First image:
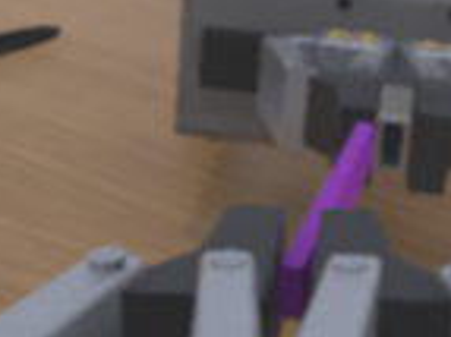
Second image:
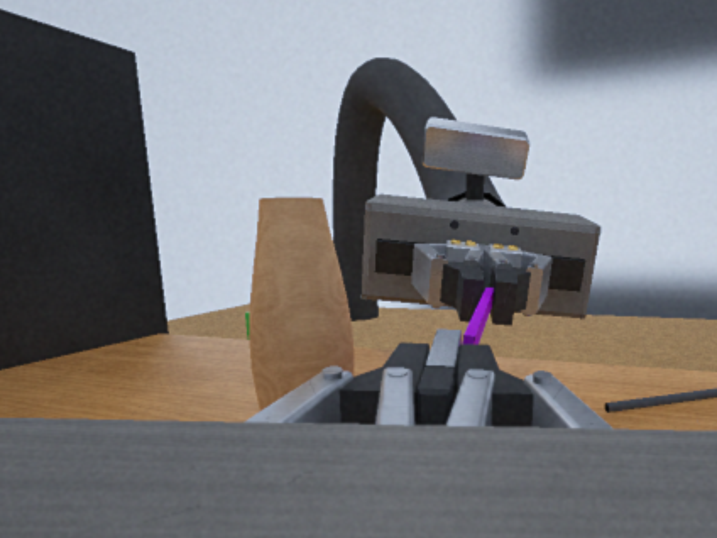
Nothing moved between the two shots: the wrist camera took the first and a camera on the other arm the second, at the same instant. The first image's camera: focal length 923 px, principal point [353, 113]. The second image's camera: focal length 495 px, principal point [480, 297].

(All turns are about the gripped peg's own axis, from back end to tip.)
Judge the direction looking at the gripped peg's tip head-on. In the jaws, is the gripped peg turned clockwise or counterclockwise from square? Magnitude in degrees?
0°
